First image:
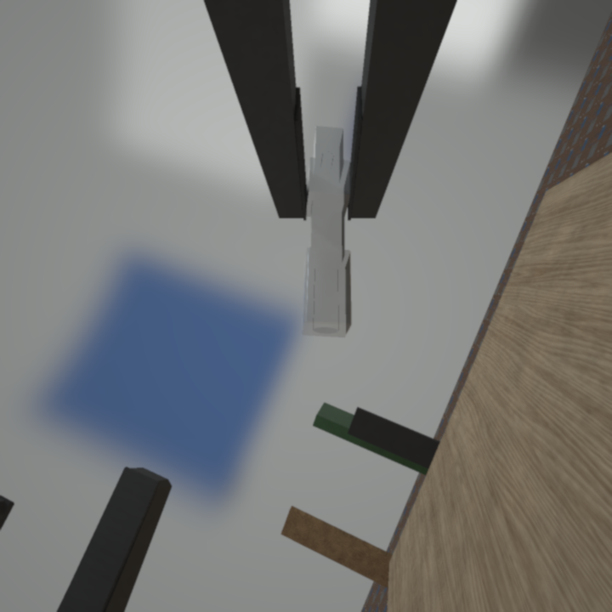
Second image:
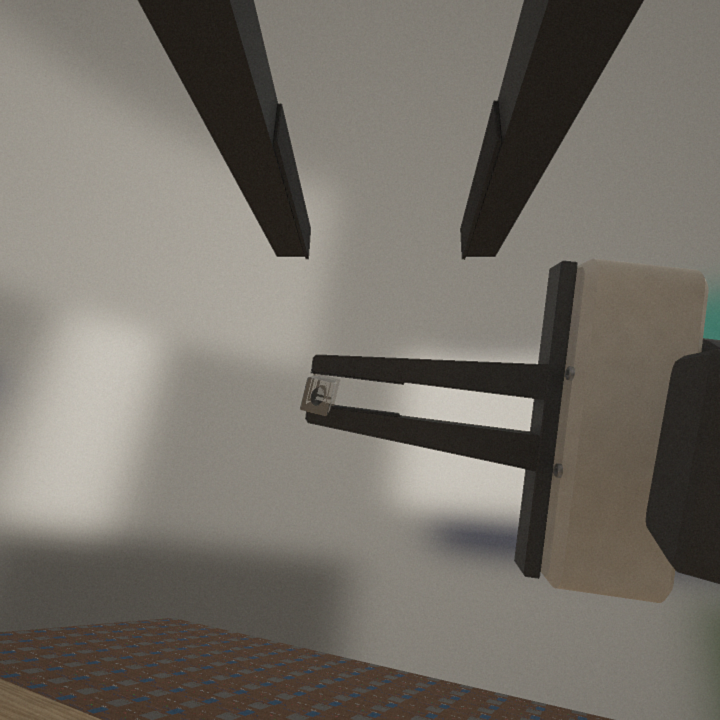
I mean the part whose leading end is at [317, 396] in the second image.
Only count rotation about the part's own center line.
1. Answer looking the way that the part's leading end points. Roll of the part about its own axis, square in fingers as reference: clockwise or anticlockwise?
anticlockwise
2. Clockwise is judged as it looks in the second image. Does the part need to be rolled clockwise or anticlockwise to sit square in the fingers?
anticlockwise
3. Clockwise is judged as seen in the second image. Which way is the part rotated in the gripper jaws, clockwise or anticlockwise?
clockwise
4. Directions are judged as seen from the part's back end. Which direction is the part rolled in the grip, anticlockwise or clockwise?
anticlockwise
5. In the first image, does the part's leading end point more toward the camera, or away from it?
toward
